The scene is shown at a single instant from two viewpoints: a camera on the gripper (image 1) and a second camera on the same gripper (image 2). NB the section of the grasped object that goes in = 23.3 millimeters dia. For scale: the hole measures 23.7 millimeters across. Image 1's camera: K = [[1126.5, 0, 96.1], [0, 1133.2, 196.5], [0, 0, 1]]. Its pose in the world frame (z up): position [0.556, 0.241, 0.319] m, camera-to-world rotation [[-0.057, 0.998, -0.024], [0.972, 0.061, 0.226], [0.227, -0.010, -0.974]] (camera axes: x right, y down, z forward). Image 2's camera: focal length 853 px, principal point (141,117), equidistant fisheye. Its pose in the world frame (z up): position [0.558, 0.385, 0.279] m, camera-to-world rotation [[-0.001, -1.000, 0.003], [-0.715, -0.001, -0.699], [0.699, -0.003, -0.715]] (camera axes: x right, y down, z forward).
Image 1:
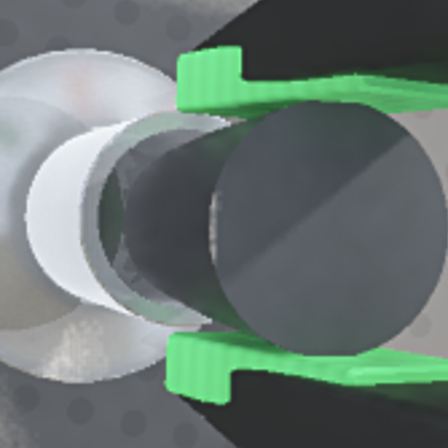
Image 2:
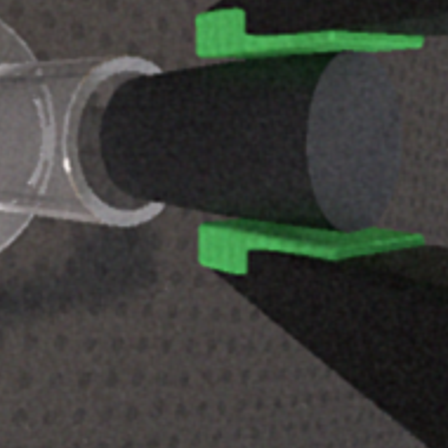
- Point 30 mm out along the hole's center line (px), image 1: (268,220)
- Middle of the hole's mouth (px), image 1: (184,218)
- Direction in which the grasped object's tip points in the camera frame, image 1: [-0.23, 0.01, 0.97]
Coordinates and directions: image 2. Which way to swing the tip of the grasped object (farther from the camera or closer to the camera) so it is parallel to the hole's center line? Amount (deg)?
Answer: 0°
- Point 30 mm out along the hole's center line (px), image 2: (275,143)
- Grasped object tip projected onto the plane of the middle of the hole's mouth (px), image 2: (128,137)
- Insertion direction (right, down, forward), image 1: [-0.23, 0.01, 0.97]
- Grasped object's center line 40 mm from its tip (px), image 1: (331,228)
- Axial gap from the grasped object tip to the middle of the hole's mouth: 4 mm
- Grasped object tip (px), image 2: (146,137)
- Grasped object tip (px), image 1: (198,223)
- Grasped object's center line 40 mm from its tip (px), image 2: (357,141)
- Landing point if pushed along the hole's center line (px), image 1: (188,222)
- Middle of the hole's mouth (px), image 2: (131,140)
